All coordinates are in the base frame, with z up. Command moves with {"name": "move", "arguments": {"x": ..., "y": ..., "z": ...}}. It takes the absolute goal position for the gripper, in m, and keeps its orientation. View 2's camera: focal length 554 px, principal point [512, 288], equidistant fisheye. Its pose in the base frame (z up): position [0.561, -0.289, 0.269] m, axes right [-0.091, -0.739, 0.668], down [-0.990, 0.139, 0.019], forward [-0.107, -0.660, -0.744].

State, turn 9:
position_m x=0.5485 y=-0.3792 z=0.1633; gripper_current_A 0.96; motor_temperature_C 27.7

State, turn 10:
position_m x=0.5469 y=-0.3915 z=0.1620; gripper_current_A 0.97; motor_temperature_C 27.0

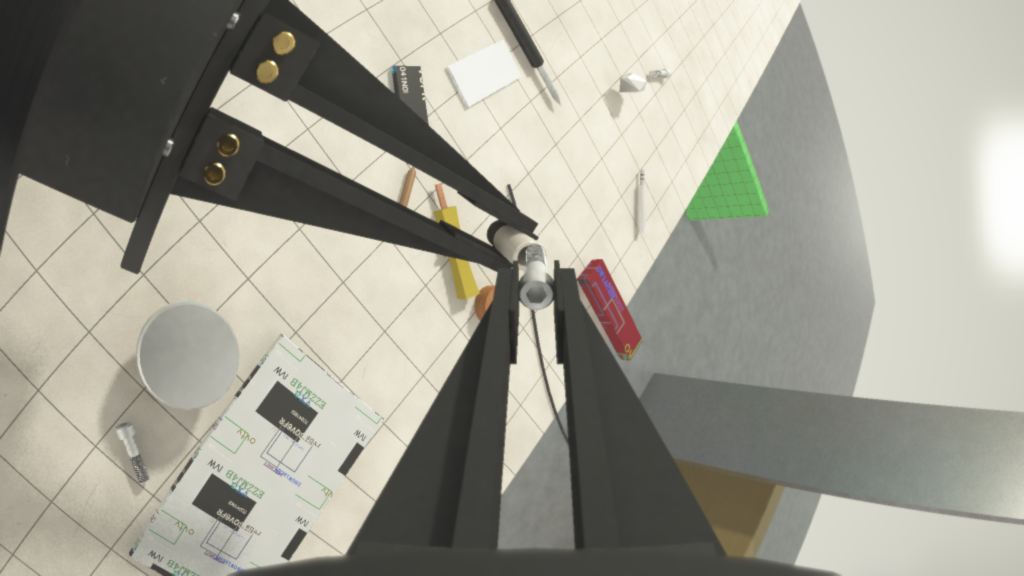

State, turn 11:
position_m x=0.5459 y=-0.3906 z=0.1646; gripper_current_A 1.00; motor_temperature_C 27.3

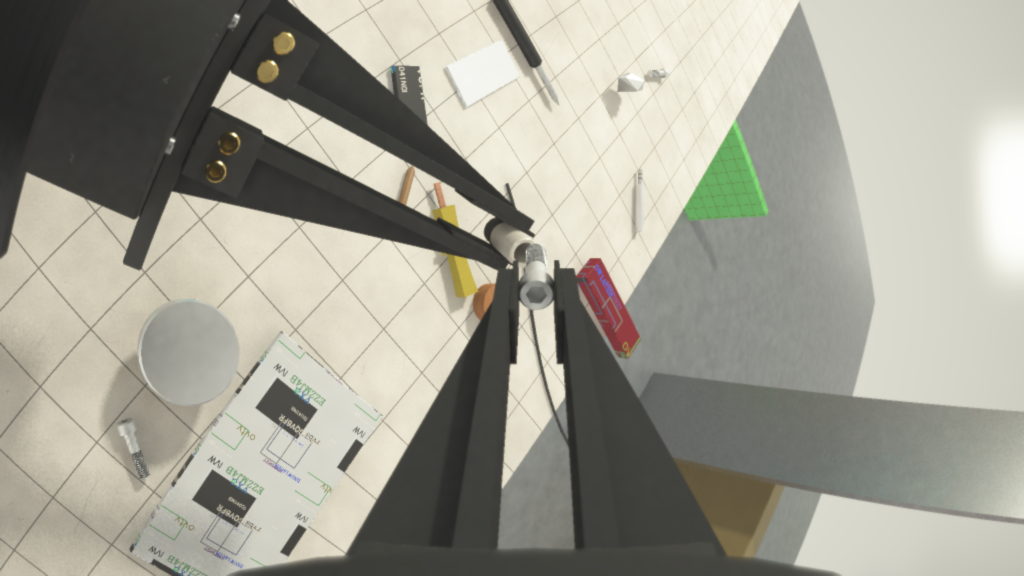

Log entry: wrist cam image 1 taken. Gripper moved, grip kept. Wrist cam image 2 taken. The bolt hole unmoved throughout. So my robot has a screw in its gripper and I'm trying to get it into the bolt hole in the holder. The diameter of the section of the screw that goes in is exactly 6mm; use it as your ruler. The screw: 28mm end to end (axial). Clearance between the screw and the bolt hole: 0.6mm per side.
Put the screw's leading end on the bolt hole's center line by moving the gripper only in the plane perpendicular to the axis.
{"name": "move", "arguments": {"x": 0.5424, "y": -0.3913, "z": 0.1636}}
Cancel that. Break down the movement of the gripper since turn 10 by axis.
x=-0.0010 y=0.0009 z=0.0026
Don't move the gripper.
{"name": "move", "arguments": {"x": 0.5459, "y": -0.3906, "z": 0.1646}}
